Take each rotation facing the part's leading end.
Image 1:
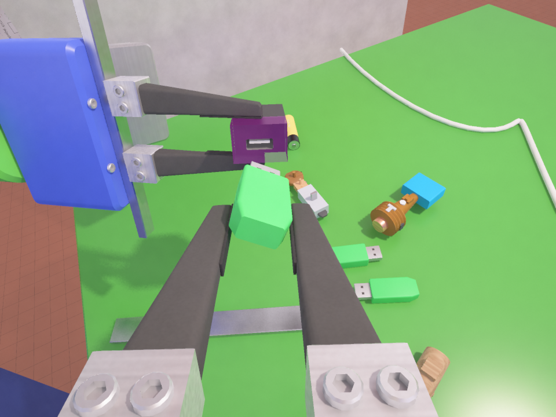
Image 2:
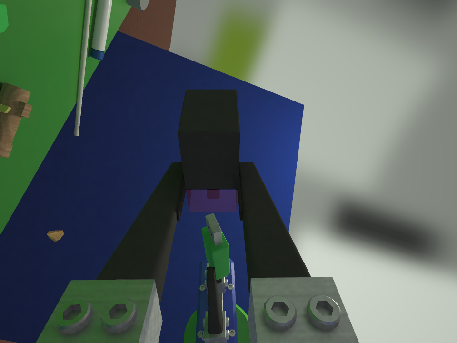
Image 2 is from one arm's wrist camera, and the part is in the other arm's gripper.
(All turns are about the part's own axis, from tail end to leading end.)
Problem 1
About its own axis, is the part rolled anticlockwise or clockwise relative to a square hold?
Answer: Anticlockwise
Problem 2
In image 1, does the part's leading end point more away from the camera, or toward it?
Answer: Away
